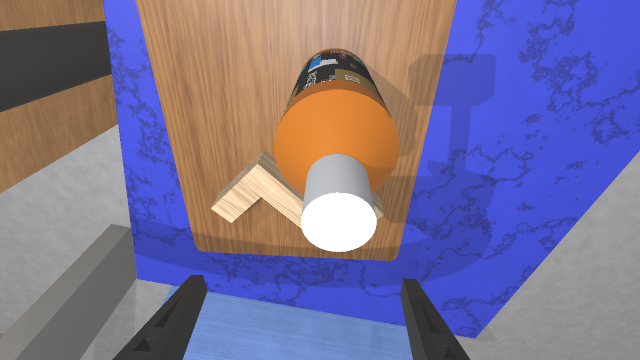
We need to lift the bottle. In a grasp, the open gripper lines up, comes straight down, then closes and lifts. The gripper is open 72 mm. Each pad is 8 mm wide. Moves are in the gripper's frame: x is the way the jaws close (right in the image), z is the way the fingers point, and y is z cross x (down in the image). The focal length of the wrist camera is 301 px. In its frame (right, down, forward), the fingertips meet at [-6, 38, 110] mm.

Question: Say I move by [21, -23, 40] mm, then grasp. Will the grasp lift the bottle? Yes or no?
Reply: Yes
